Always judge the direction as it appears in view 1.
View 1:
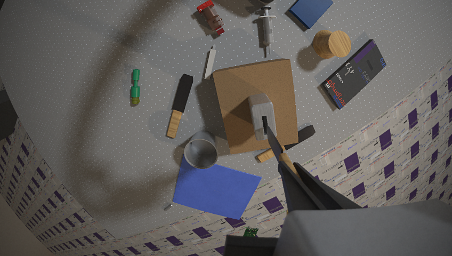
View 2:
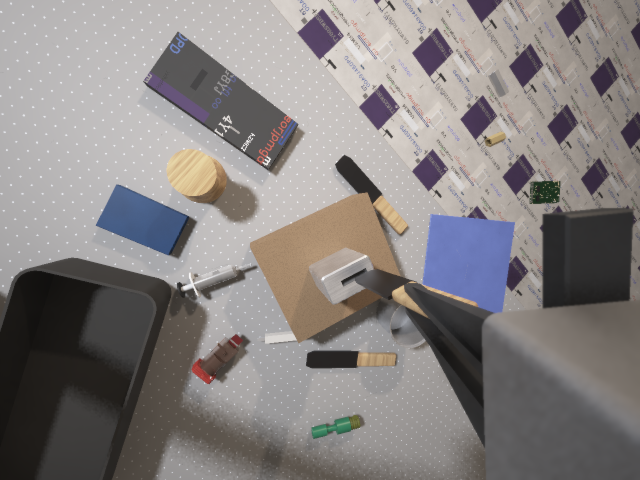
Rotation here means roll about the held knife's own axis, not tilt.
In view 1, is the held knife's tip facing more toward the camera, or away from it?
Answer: Away

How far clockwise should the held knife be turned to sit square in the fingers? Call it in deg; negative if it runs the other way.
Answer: 17

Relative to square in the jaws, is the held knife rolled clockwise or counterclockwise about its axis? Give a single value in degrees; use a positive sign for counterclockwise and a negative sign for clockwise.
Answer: 17
